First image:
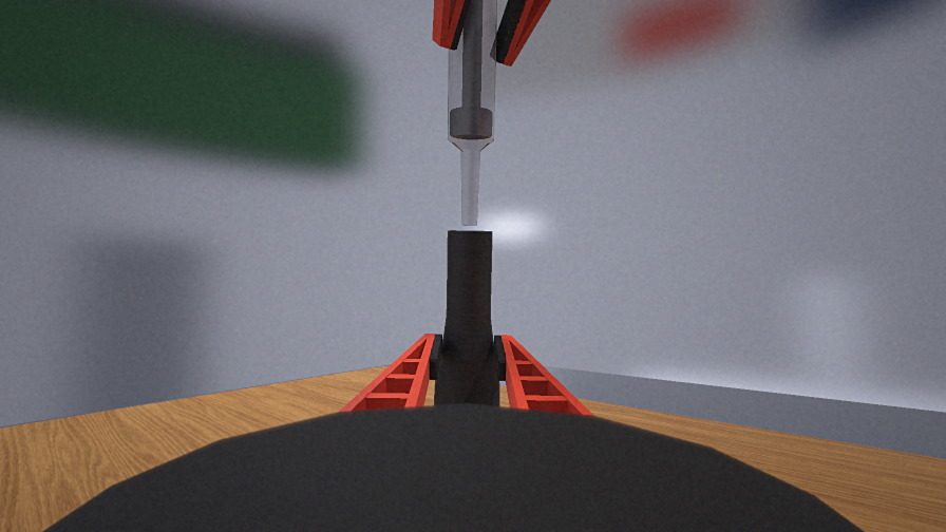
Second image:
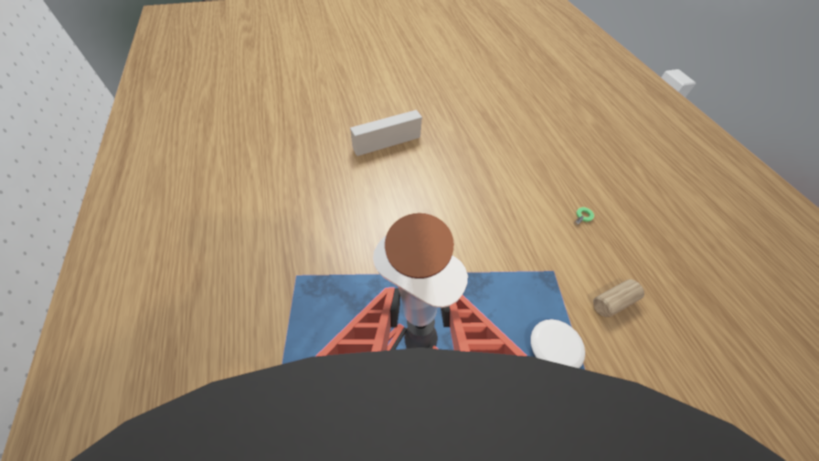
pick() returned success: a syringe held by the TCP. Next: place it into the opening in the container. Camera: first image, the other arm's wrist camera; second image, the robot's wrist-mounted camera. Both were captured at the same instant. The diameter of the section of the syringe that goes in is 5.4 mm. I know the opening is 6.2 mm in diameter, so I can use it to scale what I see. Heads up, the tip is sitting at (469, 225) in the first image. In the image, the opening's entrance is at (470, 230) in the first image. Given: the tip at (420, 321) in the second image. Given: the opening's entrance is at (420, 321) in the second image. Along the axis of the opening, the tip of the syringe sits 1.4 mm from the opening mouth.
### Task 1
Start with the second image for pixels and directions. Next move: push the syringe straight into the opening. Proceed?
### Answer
Yes. It's lined up and straight, so slide it straight in.
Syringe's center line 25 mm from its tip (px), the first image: (470, 133)
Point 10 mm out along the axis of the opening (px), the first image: (470, 194)
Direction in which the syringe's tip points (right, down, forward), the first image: [-0.02, 0.99, 0.10]
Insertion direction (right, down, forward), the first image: [-0.02, 0.99, 0.10]
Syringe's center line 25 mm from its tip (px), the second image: (420, 308)
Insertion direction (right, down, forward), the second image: [0.03, 0.43, 0.90]
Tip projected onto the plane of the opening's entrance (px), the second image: (420, 321)
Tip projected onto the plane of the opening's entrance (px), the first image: (469, 230)
